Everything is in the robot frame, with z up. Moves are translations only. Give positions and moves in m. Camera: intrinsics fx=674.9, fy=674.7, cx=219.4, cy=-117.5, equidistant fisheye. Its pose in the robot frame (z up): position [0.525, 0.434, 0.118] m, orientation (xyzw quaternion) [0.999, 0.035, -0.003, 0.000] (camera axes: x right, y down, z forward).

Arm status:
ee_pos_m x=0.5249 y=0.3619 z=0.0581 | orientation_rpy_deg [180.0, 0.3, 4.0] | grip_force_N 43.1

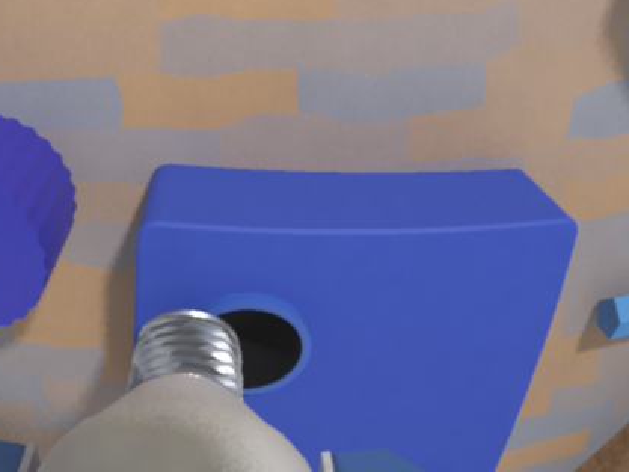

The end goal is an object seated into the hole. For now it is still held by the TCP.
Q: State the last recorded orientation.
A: [180.0, 0.3, 4.0]
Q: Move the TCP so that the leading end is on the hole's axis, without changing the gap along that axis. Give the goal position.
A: x=0.5344 y=0.3606 z=0.0581
